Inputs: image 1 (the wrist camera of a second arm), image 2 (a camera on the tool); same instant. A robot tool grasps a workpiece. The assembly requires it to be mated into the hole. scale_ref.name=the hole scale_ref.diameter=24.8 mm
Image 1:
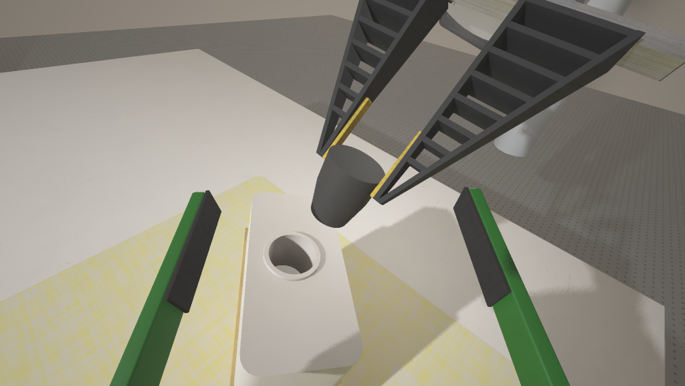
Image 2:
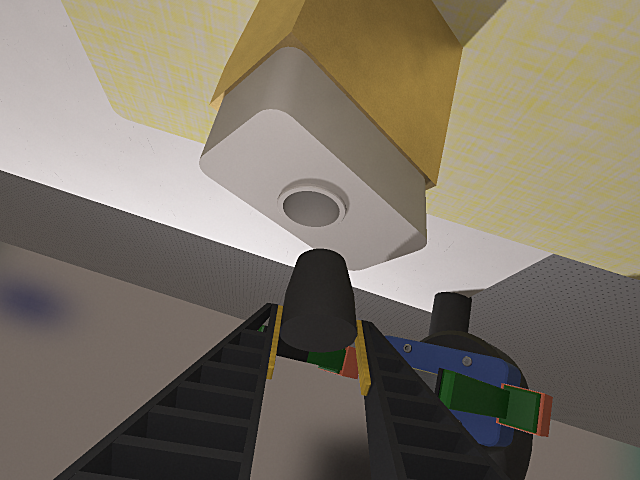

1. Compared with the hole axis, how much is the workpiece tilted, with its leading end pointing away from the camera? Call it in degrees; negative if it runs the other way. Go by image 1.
-4
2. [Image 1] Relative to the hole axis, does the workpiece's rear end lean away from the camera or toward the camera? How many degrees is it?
4° away
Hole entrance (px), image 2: [311, 209]
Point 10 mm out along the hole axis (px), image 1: [296, 241]
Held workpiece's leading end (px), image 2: [321, 264]
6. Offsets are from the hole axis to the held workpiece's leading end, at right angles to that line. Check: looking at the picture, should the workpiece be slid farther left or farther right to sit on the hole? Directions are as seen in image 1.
Farther left
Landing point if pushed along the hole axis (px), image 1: [313, 253]
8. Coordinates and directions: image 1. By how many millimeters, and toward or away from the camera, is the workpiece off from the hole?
4.1 mm away from the camera.
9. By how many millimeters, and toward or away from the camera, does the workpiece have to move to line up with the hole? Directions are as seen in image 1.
4.1 mm toward the camera.
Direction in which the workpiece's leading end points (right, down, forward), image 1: [-0.42, 0.74, 0.53]
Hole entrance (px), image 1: [293, 253]
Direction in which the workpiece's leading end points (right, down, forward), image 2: [0.04, -0.76, 0.65]
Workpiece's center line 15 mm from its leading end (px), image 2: [319, 298]
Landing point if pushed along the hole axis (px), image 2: [329, 200]
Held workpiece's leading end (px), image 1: [329, 212]
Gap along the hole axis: 31.2 mm
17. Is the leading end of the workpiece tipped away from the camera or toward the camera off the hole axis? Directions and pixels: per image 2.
Away
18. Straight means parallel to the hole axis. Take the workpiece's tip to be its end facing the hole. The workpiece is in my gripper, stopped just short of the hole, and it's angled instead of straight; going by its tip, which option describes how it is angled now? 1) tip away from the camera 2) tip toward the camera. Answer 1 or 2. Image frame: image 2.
1
